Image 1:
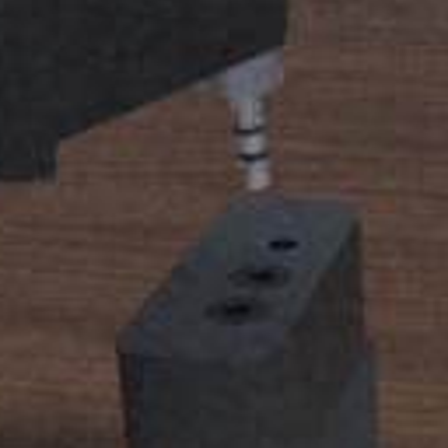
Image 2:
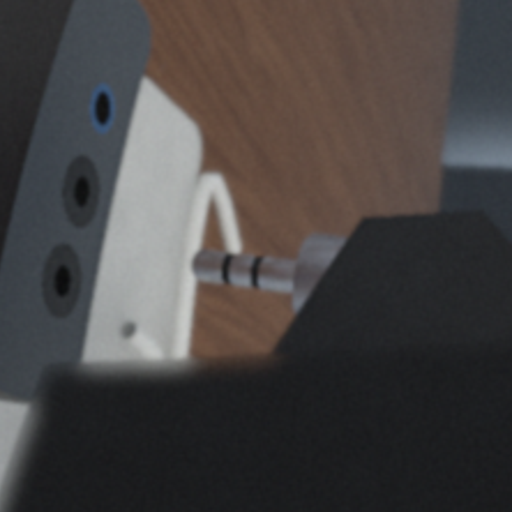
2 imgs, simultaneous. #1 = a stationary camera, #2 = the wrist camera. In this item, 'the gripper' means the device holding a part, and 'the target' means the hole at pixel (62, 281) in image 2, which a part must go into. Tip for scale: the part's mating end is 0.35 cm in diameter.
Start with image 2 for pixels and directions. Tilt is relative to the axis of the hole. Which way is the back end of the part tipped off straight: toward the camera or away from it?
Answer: The back end is tipped toward the camera.

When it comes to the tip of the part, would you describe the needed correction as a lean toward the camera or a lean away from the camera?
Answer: Toward

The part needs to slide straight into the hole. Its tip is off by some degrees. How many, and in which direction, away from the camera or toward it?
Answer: 5 degrees, away from the camera.

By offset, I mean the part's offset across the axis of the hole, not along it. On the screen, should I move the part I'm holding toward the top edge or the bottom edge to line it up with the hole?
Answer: bottom

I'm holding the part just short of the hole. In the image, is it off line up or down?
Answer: up

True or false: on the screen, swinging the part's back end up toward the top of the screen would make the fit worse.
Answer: False

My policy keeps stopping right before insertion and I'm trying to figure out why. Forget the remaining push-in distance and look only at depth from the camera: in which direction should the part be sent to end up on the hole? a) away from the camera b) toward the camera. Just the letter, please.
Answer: b
